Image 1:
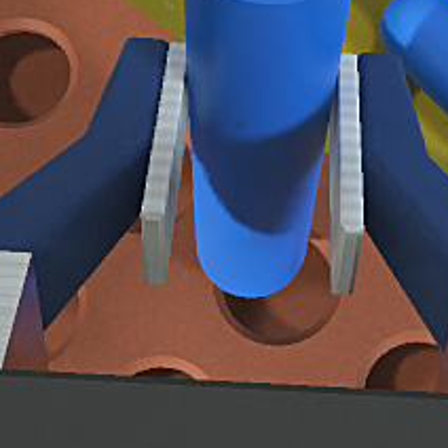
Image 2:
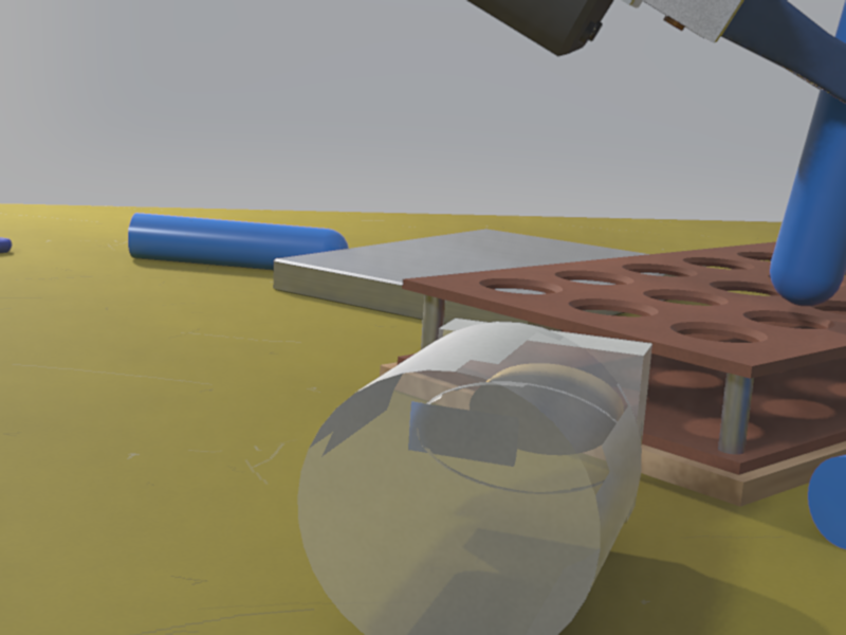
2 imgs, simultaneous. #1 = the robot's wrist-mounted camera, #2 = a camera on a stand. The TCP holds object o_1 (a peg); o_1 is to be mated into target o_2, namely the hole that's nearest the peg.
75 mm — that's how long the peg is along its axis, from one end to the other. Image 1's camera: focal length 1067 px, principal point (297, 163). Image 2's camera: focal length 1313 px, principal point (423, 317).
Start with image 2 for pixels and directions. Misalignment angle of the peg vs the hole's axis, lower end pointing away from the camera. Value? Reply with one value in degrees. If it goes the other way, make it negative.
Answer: 0.8
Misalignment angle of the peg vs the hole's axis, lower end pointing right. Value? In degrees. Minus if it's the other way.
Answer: -8.6
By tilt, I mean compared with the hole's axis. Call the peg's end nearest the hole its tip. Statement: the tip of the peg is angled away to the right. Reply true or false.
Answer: false
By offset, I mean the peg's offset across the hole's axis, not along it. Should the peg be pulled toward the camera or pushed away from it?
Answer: pulled
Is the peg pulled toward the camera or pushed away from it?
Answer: pushed
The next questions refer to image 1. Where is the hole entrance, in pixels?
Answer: (277, 281)
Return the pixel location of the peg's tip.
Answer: (250, 263)
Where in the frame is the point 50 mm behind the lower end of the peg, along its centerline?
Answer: (261, 82)
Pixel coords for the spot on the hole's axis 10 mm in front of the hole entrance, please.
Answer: (278, 265)
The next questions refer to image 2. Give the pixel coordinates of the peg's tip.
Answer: (797, 304)
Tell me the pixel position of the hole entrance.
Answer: (788, 319)
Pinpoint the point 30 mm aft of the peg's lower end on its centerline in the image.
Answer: (835, 171)
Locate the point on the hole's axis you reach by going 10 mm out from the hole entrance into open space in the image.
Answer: (794, 274)
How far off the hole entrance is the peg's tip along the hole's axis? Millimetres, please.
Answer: 2.8 mm
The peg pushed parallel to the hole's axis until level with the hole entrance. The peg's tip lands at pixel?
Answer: (795, 316)
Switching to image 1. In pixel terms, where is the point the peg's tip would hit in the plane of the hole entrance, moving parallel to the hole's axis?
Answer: (250, 267)
